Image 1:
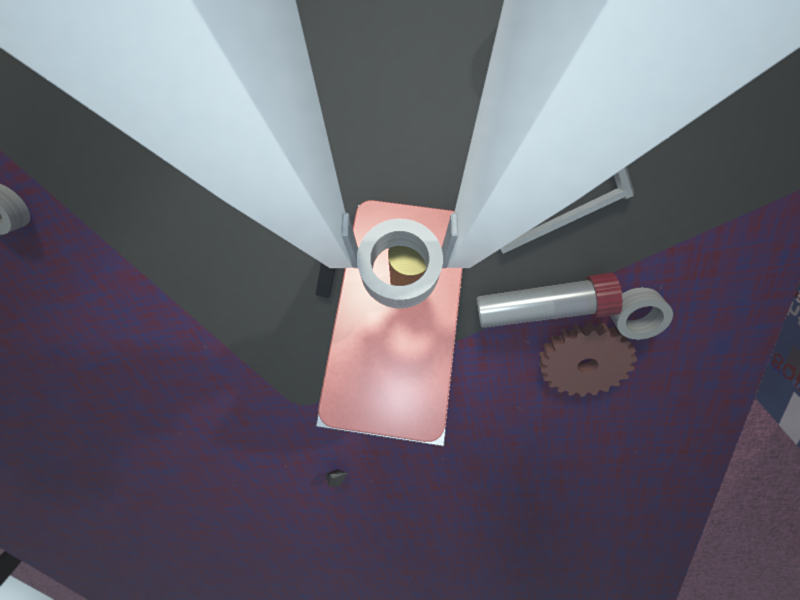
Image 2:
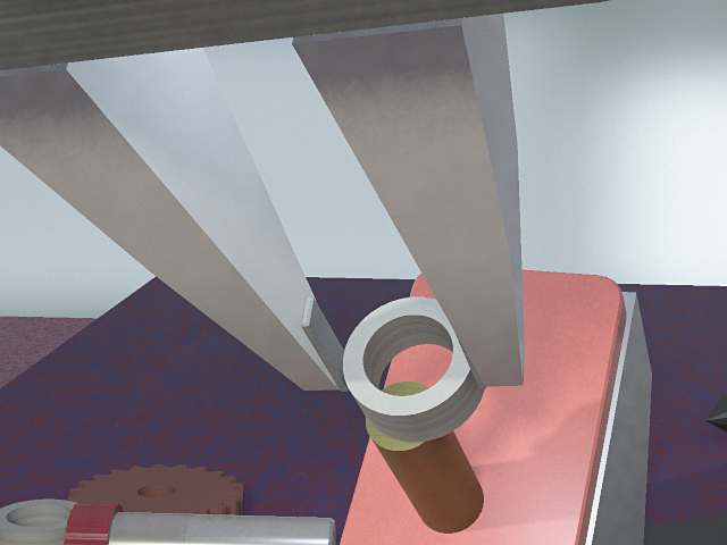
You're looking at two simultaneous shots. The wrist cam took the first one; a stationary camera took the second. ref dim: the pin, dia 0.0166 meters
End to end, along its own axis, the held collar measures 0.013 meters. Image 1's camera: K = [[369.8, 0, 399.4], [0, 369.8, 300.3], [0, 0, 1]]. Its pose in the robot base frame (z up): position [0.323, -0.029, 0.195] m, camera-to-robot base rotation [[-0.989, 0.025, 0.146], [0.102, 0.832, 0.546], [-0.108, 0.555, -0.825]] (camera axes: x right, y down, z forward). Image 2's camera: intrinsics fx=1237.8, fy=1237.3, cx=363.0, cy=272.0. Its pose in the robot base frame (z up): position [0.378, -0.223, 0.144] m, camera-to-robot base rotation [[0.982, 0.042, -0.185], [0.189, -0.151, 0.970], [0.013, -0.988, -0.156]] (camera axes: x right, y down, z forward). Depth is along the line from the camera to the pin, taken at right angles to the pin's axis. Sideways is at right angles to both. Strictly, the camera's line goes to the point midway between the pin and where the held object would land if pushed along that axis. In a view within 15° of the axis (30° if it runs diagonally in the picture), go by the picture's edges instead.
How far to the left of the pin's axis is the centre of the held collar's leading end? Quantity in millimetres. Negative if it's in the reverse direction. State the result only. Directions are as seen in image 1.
3.6

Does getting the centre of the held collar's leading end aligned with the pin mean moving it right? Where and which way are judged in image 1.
Yes

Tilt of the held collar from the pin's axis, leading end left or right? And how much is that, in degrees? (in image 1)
0°

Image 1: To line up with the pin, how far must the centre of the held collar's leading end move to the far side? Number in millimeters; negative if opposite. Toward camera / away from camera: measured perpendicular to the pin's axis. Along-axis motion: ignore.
7.2

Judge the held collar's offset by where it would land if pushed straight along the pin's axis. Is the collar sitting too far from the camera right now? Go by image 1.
No
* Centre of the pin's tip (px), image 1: (410, 253)
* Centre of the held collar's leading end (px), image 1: (399, 270)
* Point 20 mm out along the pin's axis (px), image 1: (412, 229)
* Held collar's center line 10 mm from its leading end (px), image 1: (399, 260)
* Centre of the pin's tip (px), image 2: (402, 415)
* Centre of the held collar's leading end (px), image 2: (422, 383)
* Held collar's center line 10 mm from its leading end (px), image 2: (410, 360)
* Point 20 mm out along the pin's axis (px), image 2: (377, 370)
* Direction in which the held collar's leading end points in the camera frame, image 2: [0.28, 0.54, 0.79]
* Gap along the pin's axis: 1.2 mm
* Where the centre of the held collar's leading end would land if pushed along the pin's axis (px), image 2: (423, 385)
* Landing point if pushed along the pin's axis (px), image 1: (399, 271)
